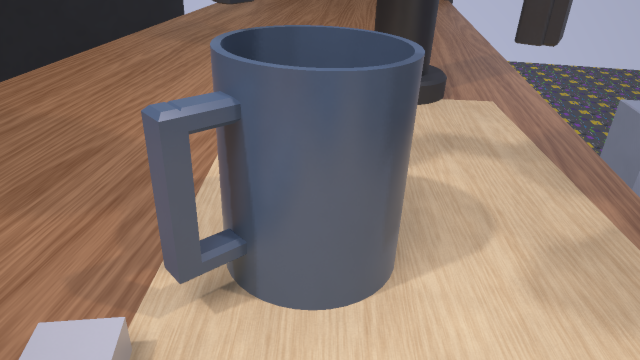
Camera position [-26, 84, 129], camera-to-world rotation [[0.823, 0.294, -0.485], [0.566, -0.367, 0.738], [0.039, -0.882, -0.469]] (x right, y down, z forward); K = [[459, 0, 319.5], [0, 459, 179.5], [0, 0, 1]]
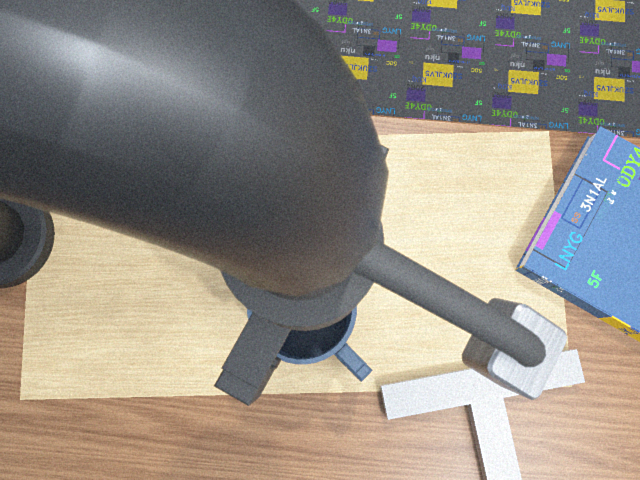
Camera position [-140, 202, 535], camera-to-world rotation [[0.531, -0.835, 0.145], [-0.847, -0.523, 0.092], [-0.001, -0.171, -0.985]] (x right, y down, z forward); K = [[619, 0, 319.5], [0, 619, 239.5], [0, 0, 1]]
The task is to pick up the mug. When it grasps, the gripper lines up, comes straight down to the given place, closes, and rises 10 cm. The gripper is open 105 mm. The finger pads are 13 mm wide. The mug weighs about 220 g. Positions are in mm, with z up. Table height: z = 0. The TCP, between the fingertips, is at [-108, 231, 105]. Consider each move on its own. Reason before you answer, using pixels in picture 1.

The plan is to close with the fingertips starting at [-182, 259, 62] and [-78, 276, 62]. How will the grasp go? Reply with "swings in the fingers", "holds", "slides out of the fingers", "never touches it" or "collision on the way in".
Open fingertips: [256, 81] and [464, 118]
Their height above the table: 62 mm
Way in: clear.
The fingers overlap it by 32 mm from their tips.
They meet a corner or a slope.
That's too steep for friction to hold.
Answer: slides out of the fingers

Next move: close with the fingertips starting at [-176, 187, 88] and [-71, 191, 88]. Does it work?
Open fingertips: [137, 57] and [402, 120]
Their height above the table: 88 mm
Way in: clear.
The fingers overlap it by 7 mm from their tips.
They meet a corner or a slope.
That's too steep for friction to hold.
Answer: No
